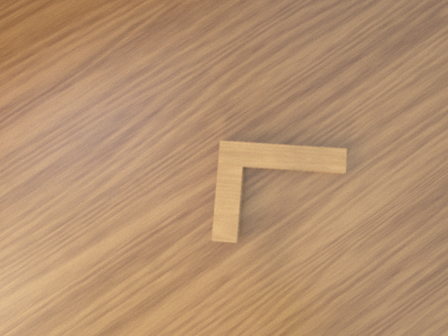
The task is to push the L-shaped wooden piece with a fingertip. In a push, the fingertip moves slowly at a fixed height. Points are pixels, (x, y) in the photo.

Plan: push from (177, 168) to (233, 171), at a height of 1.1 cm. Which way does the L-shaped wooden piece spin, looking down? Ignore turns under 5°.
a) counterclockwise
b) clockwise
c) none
c

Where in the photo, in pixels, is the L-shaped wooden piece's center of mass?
(262, 173)
